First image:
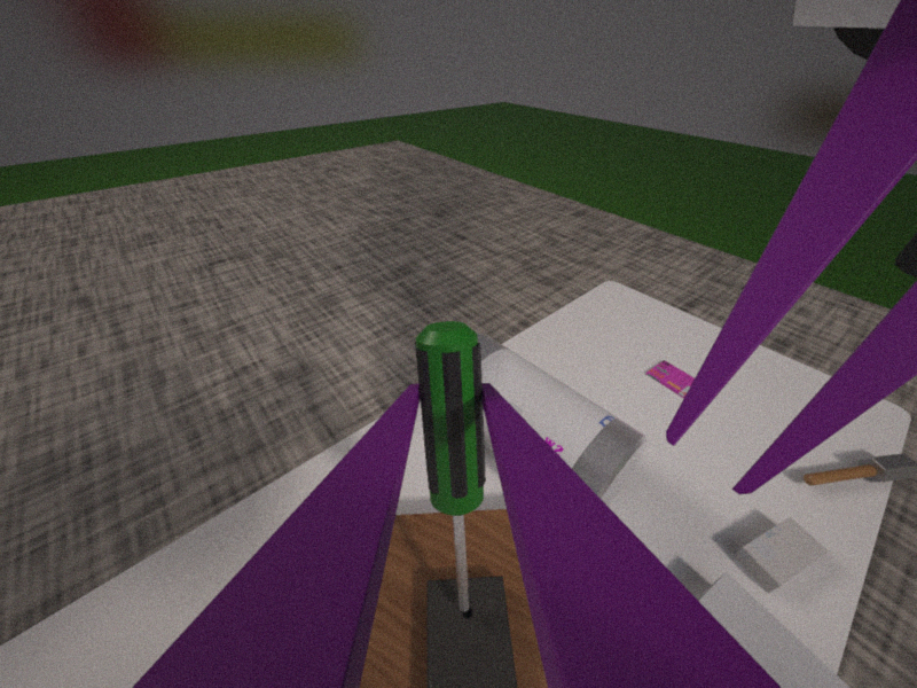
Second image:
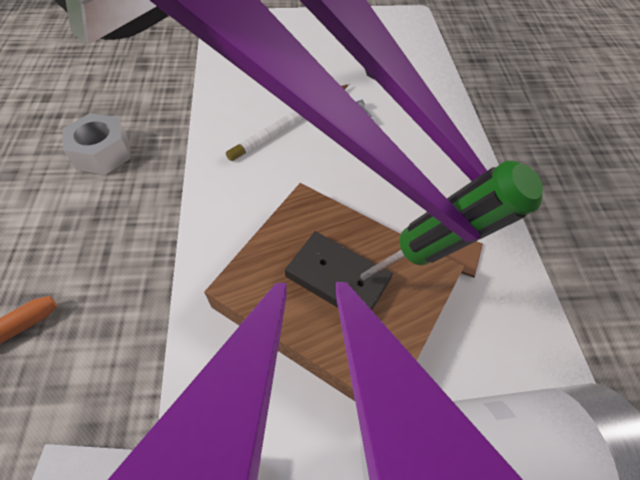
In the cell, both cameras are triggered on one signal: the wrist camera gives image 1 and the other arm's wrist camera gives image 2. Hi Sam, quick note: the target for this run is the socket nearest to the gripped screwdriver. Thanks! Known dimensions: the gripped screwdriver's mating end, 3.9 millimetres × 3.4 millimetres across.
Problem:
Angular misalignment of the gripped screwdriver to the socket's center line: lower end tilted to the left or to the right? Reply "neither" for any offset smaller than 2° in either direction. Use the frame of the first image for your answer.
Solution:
Right
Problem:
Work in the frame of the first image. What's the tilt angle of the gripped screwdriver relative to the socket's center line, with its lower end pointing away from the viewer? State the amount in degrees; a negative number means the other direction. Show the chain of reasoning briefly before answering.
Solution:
If it were straight, the gripped screwdriver would be seen about 16° from end-on
It's seen about 38° from end-on
Its top leans 38 - 16 = 22° away from the viewer, so its lower end points toward the viewer
=> -22
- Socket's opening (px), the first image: [467, 612]
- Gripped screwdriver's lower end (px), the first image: [464, 607]
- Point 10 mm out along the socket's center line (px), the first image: [468, 603]
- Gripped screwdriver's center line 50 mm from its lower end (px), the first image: [456, 495]
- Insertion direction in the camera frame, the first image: [-0.01, 0.77, 0.64]
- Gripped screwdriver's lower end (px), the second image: [363, 276]
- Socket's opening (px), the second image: [360, 283]
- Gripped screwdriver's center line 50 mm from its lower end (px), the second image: [417, 245]
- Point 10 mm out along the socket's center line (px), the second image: [362, 274]
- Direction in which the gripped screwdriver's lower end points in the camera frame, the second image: [-0.37, 0.35, 0.86]
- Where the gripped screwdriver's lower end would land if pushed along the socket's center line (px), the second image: [362, 281]
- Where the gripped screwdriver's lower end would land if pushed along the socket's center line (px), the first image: [463, 612]
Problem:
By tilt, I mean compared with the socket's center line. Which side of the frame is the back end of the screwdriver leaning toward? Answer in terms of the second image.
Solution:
Right
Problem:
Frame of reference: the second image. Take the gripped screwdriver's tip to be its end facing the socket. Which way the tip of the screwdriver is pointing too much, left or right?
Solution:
It points too much to the left.
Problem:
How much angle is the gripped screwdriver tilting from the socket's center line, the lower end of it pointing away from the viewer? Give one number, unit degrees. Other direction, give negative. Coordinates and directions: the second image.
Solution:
5
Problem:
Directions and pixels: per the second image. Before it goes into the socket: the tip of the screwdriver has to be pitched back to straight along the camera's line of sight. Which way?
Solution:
Toward the lens
